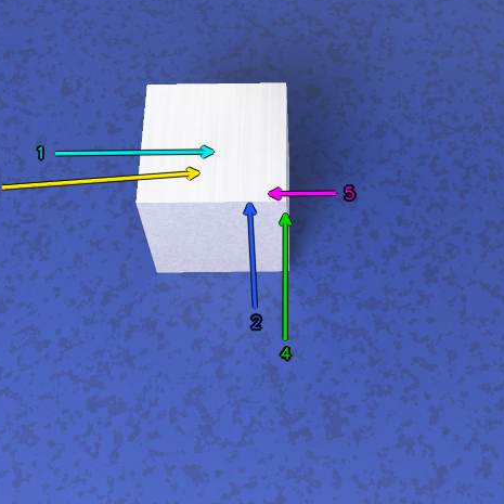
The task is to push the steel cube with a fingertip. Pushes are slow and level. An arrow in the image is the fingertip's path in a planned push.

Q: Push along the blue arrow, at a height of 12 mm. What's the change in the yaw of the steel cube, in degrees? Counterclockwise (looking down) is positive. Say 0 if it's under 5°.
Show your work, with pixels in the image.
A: The push goes from [255, 306] to [249, 204].
In the image, it goes mostly up.
The center of mass is at [220, 180]. Projected to the push's height, it's at [222, 198].
The push's line passes right of the center of mass.
Pushing up, right of the center of mass, turns it counterclockwise.
Answer: 42
